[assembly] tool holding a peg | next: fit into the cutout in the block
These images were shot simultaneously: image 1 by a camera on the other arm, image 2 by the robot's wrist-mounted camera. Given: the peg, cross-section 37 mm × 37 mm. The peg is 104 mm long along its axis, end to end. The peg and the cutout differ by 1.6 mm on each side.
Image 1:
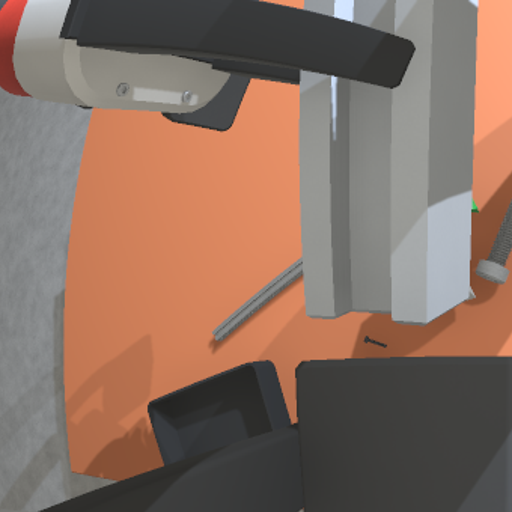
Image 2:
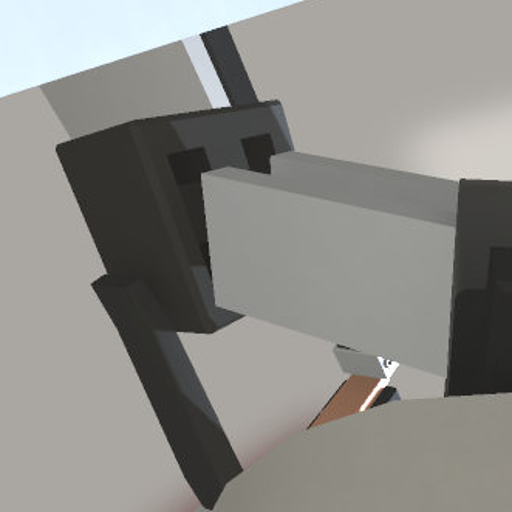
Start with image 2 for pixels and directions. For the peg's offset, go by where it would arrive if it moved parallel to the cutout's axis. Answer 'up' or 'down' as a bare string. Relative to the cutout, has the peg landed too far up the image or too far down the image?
down
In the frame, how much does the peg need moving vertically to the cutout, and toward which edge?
5.6 mm, toward the top edge
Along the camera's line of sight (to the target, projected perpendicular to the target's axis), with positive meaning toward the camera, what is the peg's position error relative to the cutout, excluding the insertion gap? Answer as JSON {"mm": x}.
{"mm": 10.5}
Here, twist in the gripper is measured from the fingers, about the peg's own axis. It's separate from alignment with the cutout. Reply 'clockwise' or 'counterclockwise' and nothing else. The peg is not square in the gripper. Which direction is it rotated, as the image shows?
clockwise
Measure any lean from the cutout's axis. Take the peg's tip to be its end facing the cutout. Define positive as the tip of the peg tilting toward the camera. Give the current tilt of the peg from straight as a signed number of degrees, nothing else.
10
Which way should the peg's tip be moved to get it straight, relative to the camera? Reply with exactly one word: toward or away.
away
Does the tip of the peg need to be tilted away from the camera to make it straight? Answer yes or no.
yes
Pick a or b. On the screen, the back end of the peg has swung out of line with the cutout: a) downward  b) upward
a
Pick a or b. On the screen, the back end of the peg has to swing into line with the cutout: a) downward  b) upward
b
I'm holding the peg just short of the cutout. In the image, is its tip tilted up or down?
Up
